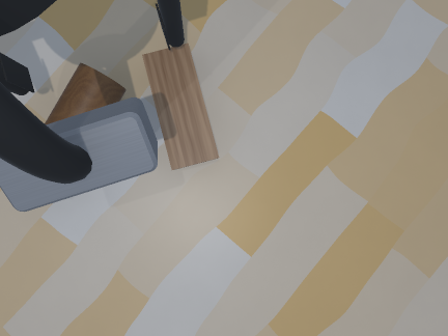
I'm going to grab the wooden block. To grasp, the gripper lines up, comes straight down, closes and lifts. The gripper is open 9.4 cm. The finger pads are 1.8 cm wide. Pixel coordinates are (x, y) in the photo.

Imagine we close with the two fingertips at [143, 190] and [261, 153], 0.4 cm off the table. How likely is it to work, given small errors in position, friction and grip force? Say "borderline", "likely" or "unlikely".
borderline
